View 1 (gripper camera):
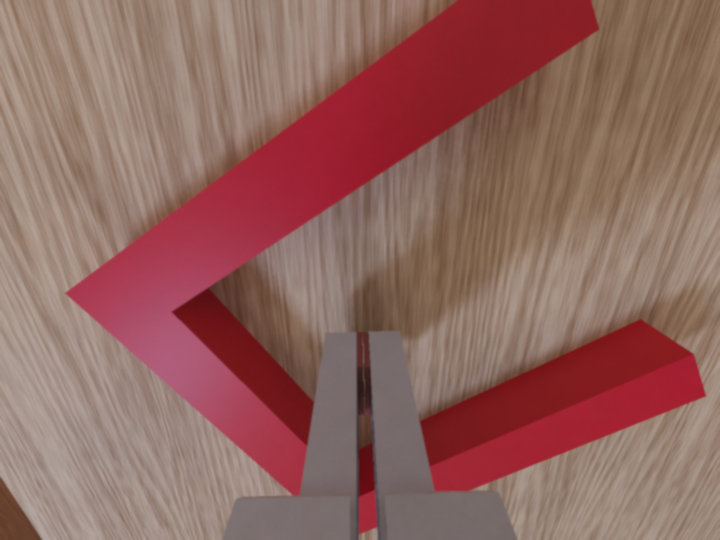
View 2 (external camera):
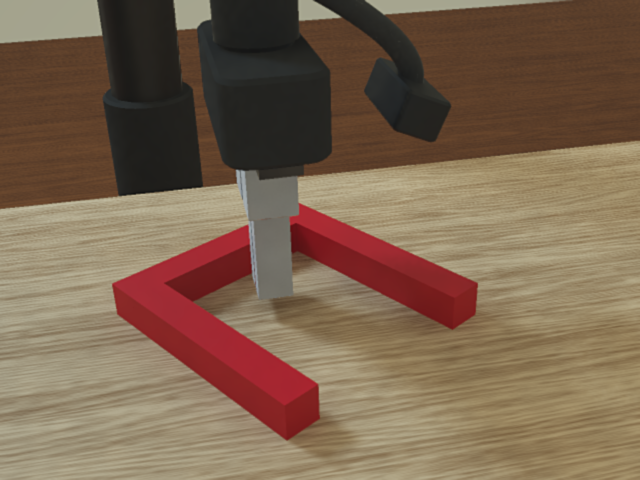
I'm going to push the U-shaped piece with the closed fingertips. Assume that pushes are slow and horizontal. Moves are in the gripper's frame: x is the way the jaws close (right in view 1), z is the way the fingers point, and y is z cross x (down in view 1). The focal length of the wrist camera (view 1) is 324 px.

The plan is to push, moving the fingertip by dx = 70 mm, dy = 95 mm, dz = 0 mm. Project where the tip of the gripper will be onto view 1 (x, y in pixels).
(512, 511)

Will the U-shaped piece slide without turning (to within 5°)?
Yes

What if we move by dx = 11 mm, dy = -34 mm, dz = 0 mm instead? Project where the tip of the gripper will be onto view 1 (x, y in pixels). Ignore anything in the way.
(395, 270)

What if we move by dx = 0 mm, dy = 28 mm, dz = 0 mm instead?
(364, 411)

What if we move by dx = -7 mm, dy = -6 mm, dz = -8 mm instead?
(341, 355)
